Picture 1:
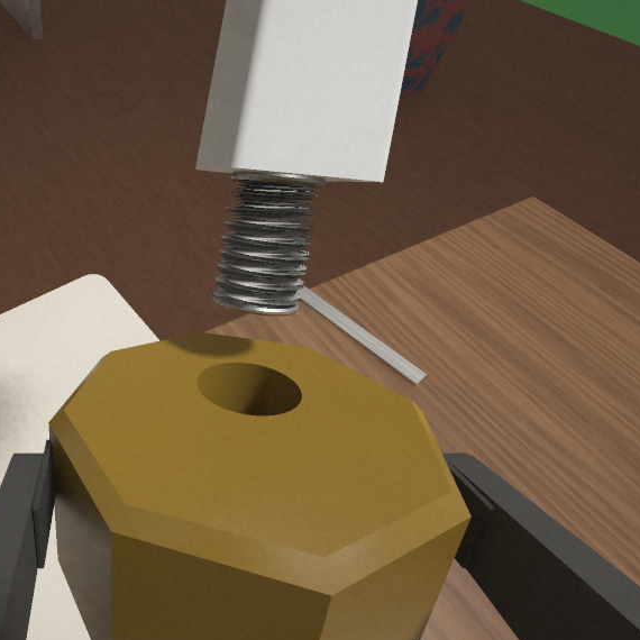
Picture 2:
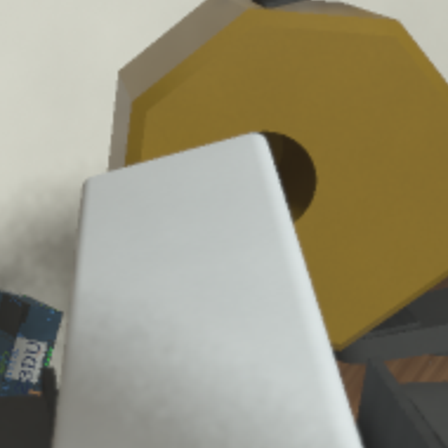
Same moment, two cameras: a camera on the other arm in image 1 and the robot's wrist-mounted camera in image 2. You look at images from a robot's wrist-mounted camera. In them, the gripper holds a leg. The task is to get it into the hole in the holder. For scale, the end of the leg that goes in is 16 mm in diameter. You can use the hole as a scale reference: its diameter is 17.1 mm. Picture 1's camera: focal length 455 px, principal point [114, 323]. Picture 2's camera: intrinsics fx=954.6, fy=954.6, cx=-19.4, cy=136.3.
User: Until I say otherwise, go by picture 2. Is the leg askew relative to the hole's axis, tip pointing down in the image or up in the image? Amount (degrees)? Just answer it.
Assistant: Down, 3 deg
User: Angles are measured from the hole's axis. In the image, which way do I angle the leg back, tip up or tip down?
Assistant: Tip up
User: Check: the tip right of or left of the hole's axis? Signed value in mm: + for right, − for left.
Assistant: -12.7
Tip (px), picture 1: [253, 304]
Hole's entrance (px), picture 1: [247, 386]
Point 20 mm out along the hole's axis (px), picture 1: [263, 271]
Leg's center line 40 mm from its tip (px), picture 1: [299, 60]
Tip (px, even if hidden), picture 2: [190, 201]
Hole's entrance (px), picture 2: [262, 183]
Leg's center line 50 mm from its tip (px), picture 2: [203, 320]
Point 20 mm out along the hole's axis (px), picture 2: [293, 223]
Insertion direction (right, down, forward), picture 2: [0.07, -0.23, 0.97]
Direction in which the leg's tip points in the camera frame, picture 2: [0.18, -0.17, 0.97]
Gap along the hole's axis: 10.0 mm
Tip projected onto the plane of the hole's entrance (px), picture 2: [181, 182]
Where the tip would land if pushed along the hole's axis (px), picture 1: [247, 353]
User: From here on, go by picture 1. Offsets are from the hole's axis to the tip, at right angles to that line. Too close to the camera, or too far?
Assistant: Too far.
